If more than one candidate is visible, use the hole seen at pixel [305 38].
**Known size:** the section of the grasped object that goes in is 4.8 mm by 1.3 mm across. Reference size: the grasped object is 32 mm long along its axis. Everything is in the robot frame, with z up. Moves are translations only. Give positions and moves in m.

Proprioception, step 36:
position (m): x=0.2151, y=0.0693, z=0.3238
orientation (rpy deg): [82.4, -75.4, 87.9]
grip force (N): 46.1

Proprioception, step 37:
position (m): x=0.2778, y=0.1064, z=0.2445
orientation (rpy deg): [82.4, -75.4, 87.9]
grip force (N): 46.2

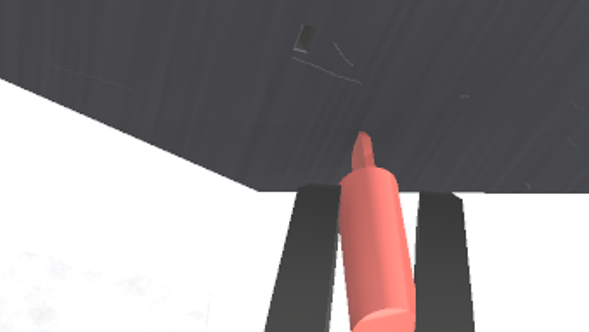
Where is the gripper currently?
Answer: x=0.2778, y=0.1064, z=0.2445
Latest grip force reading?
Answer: 46.2 N
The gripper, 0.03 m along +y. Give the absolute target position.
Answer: x=0.2778, y=0.1364, z=0.2445
